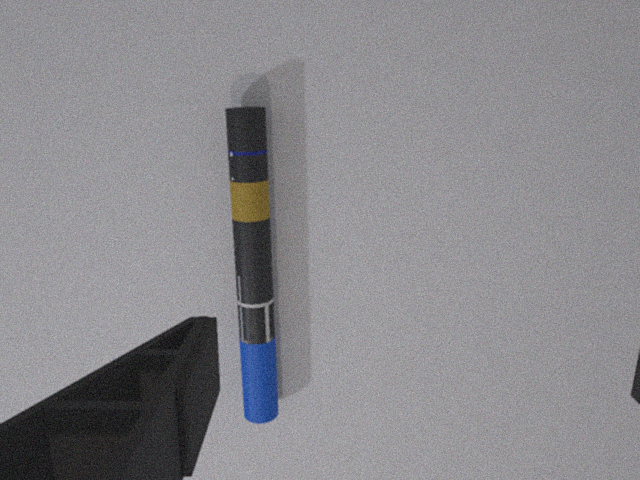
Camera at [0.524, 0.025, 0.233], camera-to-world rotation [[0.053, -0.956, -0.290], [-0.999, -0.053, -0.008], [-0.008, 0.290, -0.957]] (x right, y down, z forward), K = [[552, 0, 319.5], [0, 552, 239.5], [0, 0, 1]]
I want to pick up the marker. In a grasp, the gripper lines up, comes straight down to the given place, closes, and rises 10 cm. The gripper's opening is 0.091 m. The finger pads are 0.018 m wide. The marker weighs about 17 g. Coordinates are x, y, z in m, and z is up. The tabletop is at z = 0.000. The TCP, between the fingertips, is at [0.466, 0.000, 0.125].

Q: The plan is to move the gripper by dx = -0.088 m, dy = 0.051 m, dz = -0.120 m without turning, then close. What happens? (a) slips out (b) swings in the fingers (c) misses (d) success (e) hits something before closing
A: d
